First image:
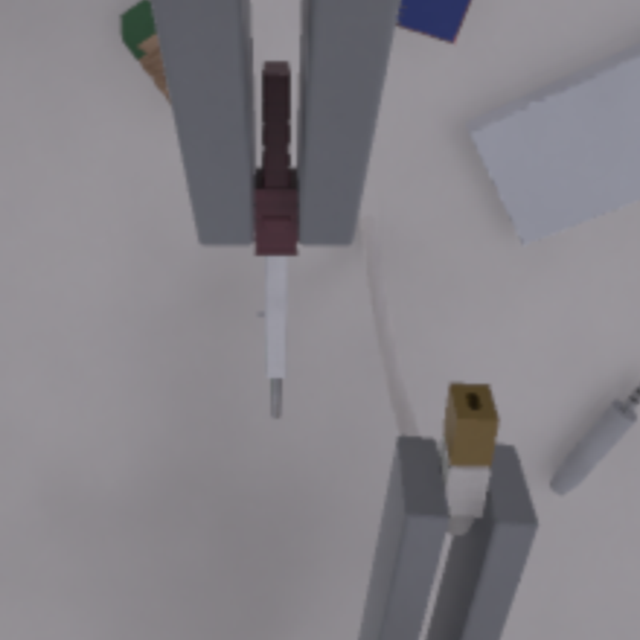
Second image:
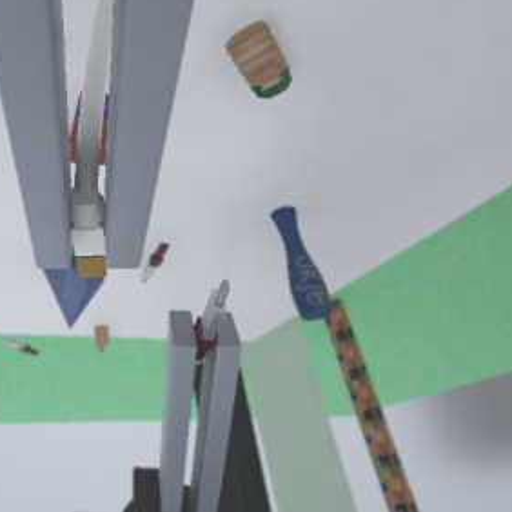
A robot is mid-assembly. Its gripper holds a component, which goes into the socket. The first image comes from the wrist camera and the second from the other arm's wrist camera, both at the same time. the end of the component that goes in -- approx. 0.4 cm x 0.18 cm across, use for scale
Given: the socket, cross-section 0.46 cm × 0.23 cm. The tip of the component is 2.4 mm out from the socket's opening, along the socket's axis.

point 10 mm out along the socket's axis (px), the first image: [481, 354]
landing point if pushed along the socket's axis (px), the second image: [227, 281]
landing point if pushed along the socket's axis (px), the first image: [276, 422]
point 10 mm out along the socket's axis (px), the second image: [95, 277]
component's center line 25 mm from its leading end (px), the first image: [276, 281]
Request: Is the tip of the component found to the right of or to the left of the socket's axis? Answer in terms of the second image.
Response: right
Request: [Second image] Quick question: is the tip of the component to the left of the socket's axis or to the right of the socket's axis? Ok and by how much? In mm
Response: right, 34.4 mm
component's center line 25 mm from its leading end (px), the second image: [210, 320]
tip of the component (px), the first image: [276, 410]
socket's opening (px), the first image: [473, 401]
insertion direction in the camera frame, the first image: [-0.01, 0.88, 0.48]
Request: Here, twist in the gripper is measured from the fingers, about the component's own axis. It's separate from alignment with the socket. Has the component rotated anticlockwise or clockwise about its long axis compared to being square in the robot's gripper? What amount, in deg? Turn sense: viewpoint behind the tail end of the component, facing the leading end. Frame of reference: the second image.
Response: Hard to tell from this view: somewhere between 20° clockwise and 11° anticlockwise. A closer look or another angle would help.
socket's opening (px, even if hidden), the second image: [93, 261]
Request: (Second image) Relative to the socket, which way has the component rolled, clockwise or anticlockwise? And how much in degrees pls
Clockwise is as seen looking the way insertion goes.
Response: Can't tell exactly from this view: somewhere between 5° clockwise and 26° anticlockwise. I'd look again from closer, or from another side.
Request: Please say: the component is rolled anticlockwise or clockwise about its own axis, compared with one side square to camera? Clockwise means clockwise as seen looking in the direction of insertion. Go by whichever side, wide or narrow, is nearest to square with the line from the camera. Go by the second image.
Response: clockwise
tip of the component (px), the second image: [225, 285]
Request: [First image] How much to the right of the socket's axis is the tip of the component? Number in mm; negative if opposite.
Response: -32.7
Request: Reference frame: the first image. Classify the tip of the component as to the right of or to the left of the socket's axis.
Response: left
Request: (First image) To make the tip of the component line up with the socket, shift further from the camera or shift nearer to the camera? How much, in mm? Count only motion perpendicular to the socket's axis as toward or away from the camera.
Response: further, 10.7 mm
